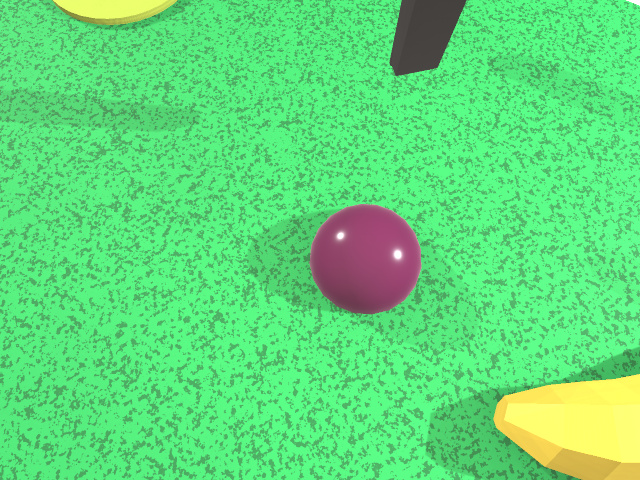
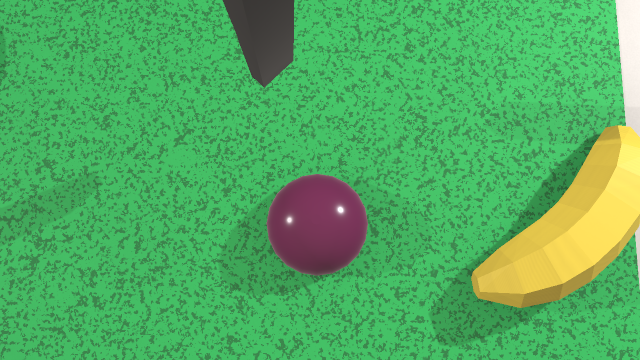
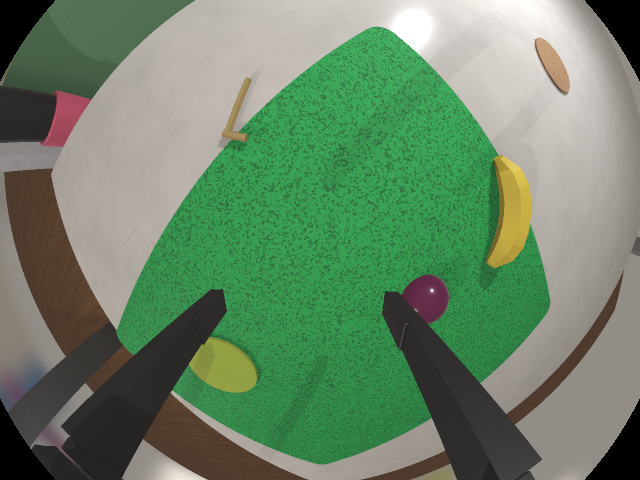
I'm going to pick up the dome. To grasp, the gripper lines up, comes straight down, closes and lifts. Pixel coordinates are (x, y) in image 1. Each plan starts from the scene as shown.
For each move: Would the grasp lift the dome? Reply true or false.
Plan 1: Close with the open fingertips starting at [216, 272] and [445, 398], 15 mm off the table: false
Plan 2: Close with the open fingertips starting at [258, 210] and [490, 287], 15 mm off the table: false
